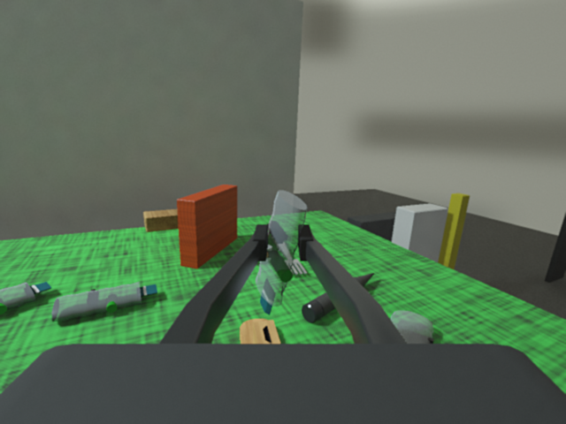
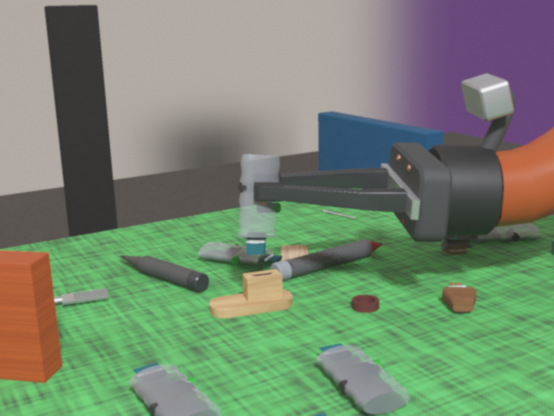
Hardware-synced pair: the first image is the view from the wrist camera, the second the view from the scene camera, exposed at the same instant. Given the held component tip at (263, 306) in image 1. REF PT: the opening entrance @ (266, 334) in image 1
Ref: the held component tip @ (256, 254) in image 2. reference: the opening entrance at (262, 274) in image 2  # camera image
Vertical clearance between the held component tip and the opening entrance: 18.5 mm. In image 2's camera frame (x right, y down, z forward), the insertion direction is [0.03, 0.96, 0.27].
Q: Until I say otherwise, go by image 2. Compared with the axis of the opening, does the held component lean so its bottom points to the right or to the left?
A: left

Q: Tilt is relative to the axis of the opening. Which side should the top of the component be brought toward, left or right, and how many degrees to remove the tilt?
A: Left, 5°

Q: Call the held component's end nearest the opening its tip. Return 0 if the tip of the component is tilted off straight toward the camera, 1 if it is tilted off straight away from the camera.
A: 0

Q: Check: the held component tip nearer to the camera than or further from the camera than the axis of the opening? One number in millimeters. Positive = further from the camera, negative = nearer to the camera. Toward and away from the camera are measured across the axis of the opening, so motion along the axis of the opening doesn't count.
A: -2.8

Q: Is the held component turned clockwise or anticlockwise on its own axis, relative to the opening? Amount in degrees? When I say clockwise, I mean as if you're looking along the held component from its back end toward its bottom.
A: 10° anticlockwise
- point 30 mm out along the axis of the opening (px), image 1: (267, 295)
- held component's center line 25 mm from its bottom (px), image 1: (271, 276)
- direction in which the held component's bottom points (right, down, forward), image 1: [-0.23, 0.91, 0.34]
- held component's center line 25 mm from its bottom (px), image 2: (257, 223)
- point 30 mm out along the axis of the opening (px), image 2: (261, 239)
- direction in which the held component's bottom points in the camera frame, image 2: [-0.05, 1.00, 0.07]
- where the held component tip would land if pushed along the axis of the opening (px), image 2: (257, 275)
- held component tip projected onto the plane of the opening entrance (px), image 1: (263, 330)

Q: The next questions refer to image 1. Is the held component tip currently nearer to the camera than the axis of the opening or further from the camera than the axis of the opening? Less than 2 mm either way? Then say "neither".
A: further
